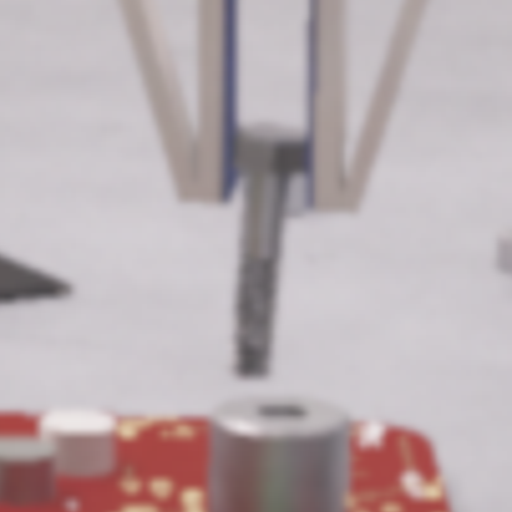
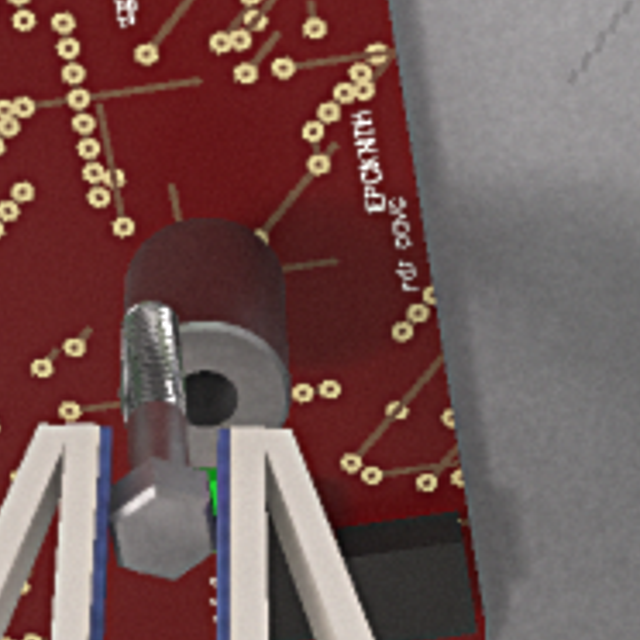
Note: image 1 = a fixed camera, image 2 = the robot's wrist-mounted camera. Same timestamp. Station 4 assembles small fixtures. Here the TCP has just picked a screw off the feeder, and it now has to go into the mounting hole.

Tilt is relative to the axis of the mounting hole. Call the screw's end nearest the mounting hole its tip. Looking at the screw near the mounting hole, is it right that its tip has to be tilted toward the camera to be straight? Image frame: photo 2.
No
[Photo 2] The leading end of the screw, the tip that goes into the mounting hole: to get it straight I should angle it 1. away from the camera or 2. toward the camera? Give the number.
1
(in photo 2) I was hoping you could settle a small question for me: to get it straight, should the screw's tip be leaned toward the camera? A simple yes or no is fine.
No
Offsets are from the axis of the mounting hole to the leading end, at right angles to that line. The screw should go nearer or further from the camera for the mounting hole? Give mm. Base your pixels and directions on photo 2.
Further, 6.8 mm.
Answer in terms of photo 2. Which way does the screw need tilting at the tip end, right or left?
Right
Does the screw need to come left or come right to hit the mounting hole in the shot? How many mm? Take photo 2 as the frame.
Right, 3.9 mm
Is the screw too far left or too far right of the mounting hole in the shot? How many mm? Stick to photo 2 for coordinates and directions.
Left, 3.9 mm
